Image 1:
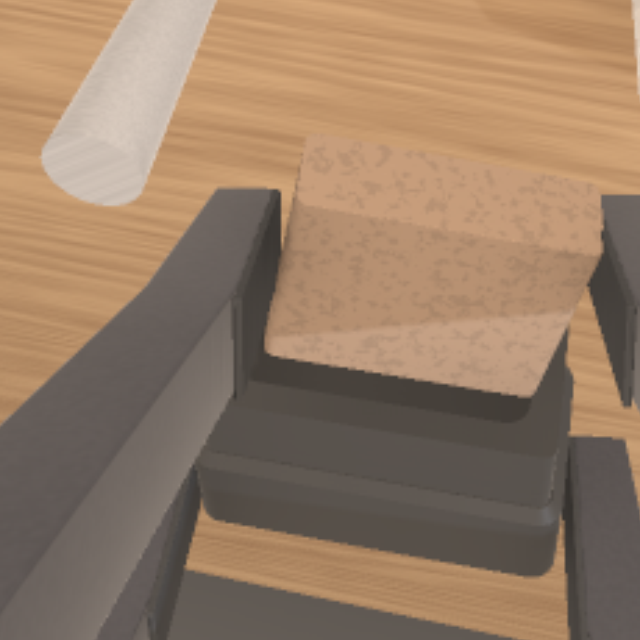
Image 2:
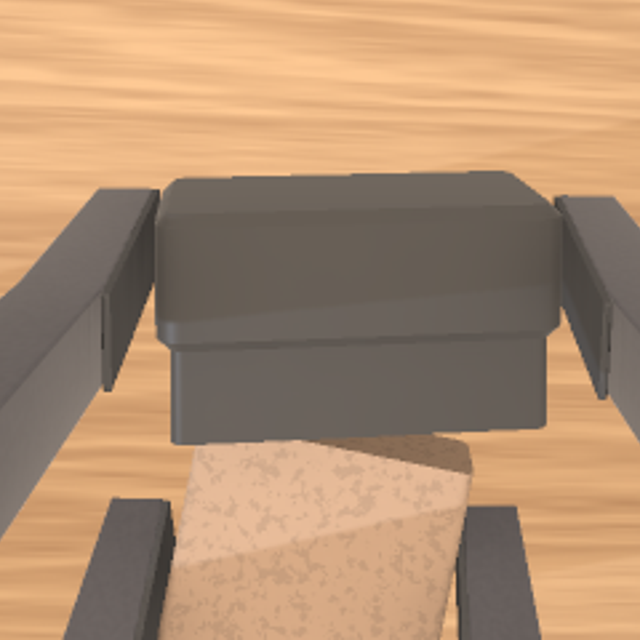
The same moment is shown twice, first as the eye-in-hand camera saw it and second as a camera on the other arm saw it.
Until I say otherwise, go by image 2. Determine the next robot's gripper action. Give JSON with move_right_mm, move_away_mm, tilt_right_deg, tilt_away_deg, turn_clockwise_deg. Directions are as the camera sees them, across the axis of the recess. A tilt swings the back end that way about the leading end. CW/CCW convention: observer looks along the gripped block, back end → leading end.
{"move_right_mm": 1.7, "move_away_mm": 0.1, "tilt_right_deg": 11, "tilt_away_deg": 1, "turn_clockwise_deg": 7}
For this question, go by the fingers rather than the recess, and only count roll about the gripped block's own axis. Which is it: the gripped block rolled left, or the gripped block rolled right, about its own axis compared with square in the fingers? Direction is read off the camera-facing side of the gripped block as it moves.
right
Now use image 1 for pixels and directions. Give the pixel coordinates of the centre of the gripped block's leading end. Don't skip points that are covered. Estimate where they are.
(403, 339)
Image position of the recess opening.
(388, 355)
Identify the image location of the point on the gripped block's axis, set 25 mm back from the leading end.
(452, 195)
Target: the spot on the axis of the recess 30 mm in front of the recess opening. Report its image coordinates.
(386, 171)
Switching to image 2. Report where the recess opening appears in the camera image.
(353, 402)
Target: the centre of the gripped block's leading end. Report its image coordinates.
(338, 431)
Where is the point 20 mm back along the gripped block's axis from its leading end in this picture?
(303, 604)
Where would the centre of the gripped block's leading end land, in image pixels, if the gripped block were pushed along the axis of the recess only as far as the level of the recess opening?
(337, 402)
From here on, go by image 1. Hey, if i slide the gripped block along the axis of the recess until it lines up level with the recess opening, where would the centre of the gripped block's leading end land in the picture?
(403, 356)
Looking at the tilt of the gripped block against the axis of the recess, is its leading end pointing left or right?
left
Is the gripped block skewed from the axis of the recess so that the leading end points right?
no
